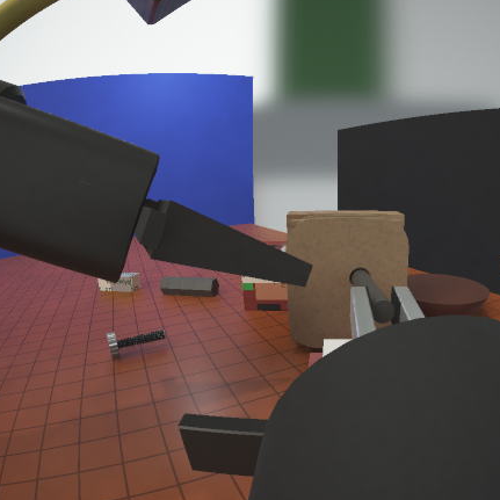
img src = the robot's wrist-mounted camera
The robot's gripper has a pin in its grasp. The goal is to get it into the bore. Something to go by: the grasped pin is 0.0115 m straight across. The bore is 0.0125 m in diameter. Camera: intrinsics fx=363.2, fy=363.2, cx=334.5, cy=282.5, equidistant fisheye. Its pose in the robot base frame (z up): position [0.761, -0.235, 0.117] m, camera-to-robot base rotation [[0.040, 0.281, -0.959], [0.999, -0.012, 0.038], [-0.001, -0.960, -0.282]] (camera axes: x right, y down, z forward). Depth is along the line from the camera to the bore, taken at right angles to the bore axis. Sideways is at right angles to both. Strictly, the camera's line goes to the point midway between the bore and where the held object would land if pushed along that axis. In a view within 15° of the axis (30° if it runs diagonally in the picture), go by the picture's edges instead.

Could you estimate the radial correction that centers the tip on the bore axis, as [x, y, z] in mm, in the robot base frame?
[0.0, -0.1, 0.0]
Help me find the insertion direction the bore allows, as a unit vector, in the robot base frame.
[-1.00, 0.00, 0.00]
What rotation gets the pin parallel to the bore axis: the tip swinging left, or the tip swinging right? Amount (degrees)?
3.5 degrees right
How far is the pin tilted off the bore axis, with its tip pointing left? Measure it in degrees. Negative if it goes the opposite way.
3.5
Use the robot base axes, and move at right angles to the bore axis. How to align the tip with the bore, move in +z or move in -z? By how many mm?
0.0 mm
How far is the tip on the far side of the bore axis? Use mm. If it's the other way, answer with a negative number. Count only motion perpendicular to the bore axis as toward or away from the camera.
0.0
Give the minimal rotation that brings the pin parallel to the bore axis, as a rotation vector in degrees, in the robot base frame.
[0, 2, -3]
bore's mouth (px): (360, 278)
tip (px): (360, 278)
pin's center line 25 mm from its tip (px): (367, 288)
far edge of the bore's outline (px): (363, 286)
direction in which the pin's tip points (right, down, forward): [-0.09, -0.24, 0.97]
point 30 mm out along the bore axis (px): (365, 292)
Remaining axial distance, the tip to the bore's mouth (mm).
Can't tell exactly from this far: probably 0 to 22 mm. A closer look would settle it.
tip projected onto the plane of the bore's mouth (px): (360, 278)
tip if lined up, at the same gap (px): (360, 278)
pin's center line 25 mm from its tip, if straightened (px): (365, 290)
